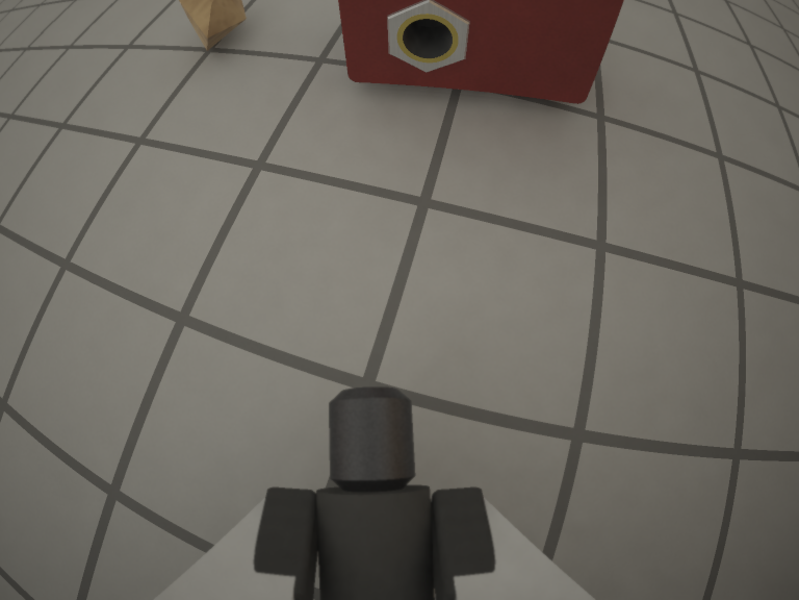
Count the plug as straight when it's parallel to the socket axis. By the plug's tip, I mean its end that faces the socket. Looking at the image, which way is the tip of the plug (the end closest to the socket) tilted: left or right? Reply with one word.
left
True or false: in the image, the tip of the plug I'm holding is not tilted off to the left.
False
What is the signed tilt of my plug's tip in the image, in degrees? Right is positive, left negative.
-10°
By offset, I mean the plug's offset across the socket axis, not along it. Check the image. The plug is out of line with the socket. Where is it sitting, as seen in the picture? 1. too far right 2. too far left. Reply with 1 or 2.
2
